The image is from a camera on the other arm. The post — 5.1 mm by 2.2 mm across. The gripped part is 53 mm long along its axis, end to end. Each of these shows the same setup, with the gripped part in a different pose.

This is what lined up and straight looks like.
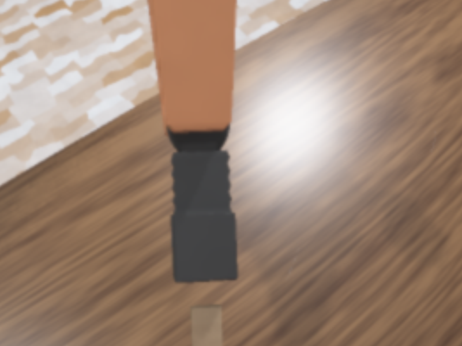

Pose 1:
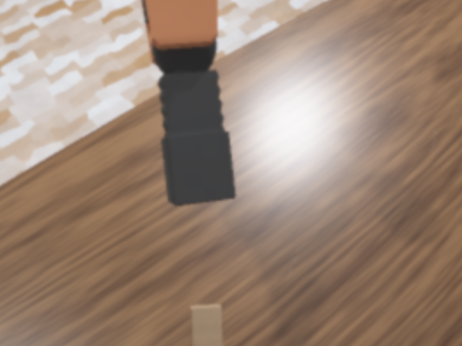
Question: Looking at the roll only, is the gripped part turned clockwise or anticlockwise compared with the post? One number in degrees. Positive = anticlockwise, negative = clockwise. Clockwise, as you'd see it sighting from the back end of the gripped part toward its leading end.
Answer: 6

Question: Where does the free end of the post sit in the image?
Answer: (205, 306)

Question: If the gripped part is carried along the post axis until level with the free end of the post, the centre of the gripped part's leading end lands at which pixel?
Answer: (205, 306)

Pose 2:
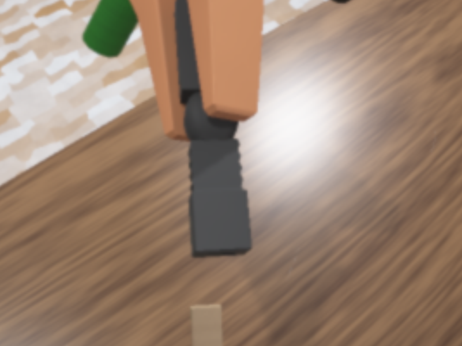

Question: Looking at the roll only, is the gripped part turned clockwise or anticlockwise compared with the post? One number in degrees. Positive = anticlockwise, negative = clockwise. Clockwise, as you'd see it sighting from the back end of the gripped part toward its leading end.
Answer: 1

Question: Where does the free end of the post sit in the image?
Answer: (205, 306)

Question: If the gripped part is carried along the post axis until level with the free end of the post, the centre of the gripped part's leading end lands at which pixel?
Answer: (222, 296)

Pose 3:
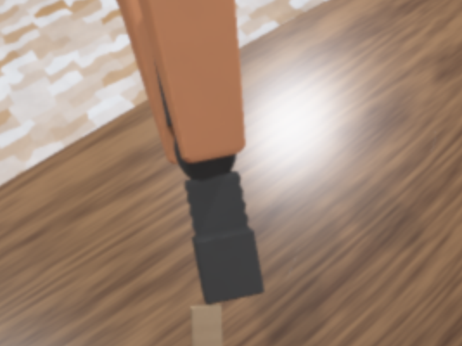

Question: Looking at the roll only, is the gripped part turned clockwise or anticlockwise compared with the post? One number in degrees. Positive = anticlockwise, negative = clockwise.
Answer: -1

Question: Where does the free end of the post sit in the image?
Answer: (205, 306)

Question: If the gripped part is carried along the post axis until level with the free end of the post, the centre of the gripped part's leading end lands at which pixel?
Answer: (233, 300)

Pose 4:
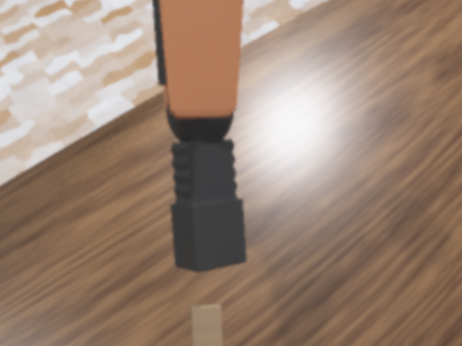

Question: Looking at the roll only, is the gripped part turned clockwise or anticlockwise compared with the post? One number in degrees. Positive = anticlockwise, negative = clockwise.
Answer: 28

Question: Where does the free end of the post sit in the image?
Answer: (205, 306)

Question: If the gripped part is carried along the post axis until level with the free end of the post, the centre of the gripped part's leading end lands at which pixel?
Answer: (212, 303)

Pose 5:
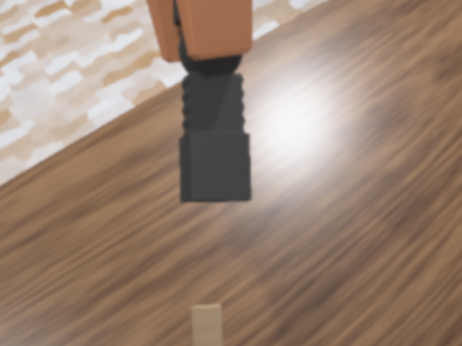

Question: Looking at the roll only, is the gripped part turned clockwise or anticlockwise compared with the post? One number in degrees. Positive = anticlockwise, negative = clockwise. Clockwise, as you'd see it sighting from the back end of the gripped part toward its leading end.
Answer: 10

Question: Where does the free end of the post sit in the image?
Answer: (205, 306)

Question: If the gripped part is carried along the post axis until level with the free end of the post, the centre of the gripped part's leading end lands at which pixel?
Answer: (219, 307)

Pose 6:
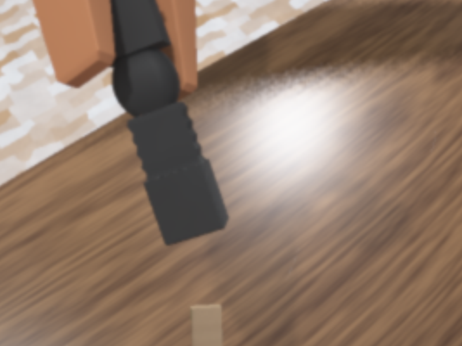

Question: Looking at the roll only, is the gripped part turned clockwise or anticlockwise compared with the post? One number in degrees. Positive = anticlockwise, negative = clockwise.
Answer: -15

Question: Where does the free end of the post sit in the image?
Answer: (205, 306)

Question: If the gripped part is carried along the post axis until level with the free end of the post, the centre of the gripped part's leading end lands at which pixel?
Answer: (201, 307)

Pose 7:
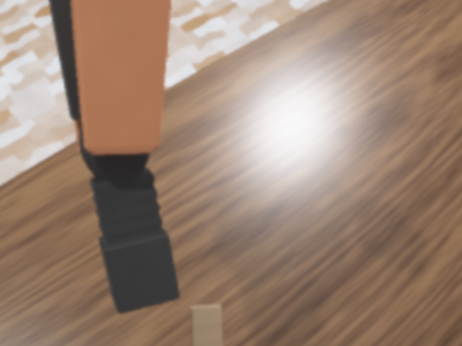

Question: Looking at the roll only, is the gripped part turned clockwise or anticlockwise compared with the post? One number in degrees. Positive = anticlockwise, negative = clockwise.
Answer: 11

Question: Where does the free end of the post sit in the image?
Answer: (205, 306)

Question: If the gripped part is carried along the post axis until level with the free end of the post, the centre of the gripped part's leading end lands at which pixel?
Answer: (146, 311)
